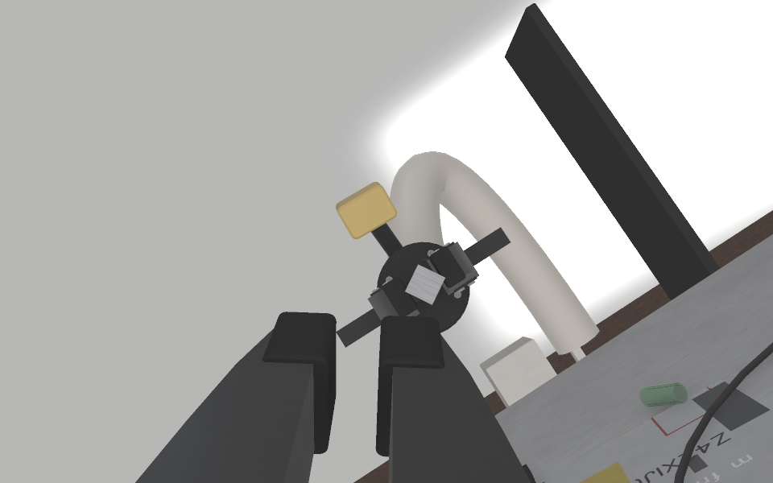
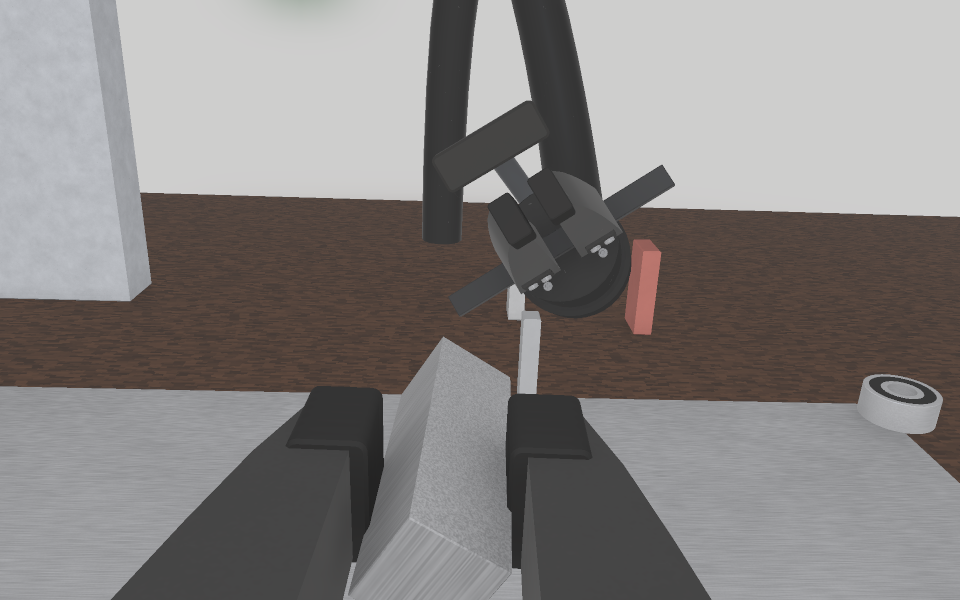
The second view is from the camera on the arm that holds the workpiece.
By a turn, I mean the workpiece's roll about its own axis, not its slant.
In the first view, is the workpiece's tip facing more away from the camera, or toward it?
Toward
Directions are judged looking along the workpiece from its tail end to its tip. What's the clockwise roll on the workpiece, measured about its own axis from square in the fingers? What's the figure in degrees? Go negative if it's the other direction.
32
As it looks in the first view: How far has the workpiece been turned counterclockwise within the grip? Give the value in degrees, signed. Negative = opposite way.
32
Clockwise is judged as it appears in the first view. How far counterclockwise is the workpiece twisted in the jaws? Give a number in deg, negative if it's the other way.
32
